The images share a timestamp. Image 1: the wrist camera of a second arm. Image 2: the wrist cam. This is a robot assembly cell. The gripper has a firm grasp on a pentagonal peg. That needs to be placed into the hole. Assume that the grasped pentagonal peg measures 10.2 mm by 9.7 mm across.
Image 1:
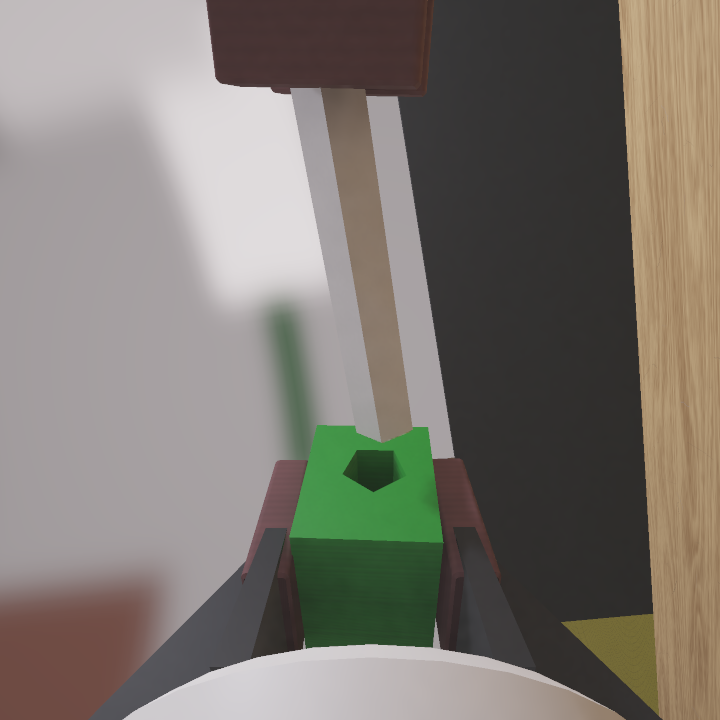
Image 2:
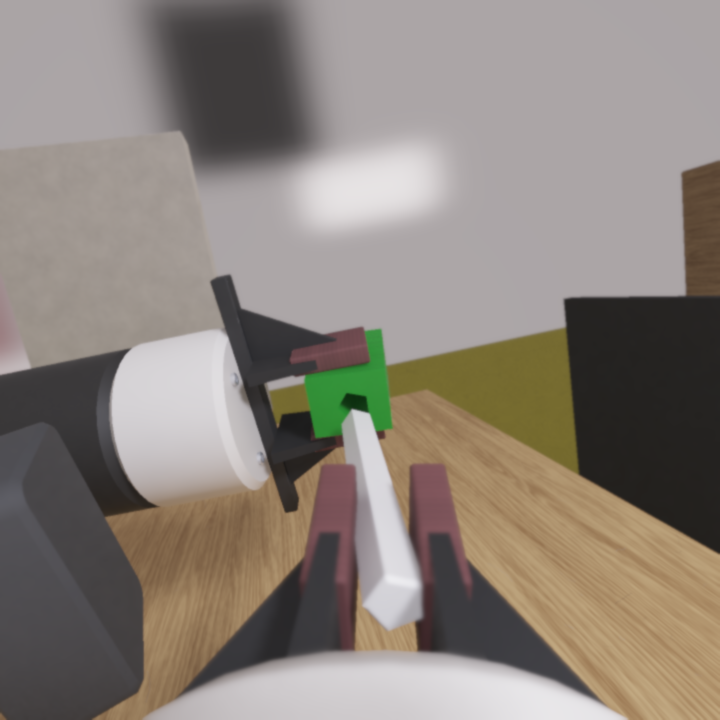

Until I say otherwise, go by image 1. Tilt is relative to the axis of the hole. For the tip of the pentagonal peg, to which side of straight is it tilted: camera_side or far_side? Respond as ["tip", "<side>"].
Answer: ["tip", "camera_side"]
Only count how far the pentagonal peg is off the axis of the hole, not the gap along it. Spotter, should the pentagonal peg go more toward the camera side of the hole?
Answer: Yes
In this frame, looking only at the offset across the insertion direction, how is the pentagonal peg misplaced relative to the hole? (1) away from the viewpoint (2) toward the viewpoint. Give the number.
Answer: 1
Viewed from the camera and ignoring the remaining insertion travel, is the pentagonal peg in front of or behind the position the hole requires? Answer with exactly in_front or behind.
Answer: behind
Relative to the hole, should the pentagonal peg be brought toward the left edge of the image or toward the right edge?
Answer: It should be brought toward the left edge.
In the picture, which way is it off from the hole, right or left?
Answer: right
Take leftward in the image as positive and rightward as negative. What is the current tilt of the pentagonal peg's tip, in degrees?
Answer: -8°
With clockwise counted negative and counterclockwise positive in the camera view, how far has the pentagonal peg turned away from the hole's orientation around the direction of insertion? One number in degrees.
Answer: -7°
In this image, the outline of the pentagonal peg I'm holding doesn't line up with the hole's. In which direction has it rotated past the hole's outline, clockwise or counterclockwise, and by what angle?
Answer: Clockwise, 7°.
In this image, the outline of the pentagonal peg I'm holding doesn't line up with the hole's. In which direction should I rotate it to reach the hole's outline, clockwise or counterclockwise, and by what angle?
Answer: Counterclockwise, 7°.
